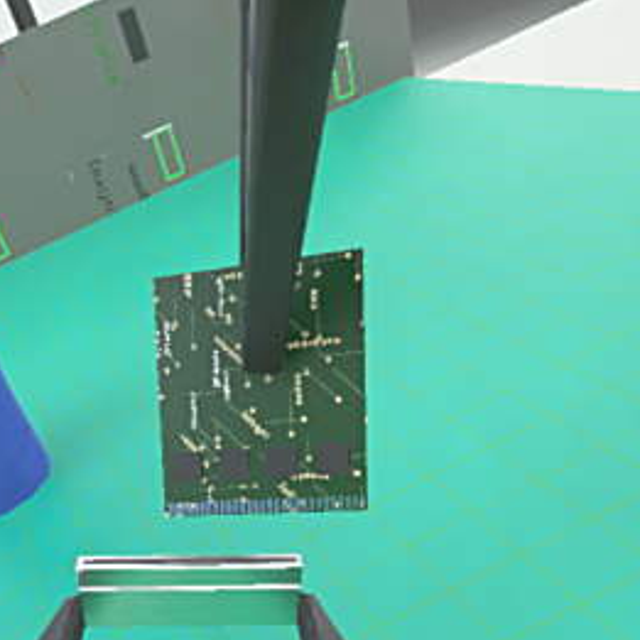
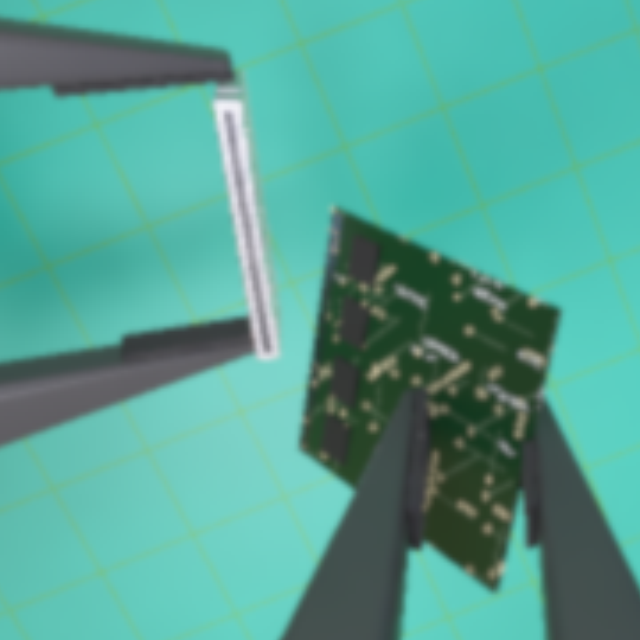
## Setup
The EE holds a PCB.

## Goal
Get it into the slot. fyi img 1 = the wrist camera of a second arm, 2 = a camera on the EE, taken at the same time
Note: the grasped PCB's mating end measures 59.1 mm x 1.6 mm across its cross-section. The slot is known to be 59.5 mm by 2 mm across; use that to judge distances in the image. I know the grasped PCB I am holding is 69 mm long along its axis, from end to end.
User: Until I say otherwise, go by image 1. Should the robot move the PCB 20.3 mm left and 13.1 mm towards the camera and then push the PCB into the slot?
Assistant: Not yet. Tilt the PCB's rear end 3° right and 33° towards the camera, pivoting on its leading end. Twist it 18° counterclockwise, as seen from its rear end. Then make that move, and slide it straight in.
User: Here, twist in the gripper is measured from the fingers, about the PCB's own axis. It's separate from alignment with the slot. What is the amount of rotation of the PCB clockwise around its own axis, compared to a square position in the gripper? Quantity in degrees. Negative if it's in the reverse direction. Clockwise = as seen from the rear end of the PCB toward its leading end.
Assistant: +16
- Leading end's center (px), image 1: (262, 513)
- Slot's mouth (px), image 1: (189, 560)
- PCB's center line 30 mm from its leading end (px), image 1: (258, 406)
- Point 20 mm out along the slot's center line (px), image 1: (188, 501)
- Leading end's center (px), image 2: (316, 332)
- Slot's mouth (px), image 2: (249, 240)
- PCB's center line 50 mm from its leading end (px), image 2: (461, 418)
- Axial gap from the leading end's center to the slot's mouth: 7.2 mm
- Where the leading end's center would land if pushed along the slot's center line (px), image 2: (316, 316)
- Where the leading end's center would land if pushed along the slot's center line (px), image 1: (261, 533)
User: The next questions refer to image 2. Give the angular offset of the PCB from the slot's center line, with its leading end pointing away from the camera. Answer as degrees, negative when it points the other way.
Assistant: +7
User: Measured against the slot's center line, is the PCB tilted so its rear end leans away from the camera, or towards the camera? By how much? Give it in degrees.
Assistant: Towards, 7°
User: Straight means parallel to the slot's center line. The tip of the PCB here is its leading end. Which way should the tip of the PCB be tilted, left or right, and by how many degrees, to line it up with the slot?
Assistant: Right, 32 degrees
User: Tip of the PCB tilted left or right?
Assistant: Left
